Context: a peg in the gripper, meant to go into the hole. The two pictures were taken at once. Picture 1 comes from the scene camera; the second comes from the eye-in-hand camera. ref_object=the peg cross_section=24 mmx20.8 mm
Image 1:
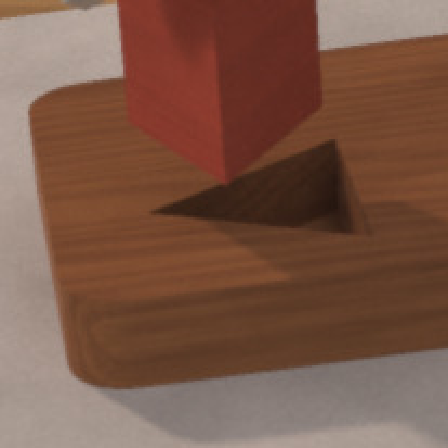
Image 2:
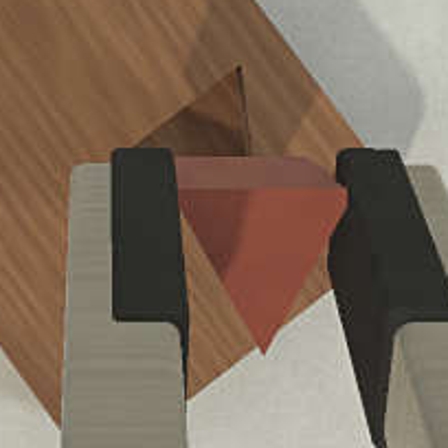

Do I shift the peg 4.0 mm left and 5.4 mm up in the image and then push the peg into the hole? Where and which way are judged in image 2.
No. Turn the peg 37° counterclockwise, as seen from its back end. Then make that move, and push it straight in.
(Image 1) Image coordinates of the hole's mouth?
(284, 194)
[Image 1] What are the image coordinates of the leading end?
(225, 137)
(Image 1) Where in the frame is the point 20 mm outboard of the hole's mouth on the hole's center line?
(274, 42)
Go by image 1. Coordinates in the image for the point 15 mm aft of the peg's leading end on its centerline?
(216, 20)
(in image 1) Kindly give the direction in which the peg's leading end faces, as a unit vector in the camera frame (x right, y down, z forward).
[0.13, 0.85, 0.52]
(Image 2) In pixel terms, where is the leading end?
(230, 201)
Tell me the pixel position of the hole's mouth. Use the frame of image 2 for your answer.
(200, 160)
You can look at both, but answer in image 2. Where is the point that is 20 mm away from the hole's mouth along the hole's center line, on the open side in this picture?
(211, 174)
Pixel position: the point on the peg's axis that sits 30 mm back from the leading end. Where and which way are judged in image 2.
(253, 232)
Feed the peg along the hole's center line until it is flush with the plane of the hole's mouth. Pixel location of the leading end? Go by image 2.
(225, 194)
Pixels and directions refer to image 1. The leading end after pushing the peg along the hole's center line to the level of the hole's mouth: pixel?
(230, 201)
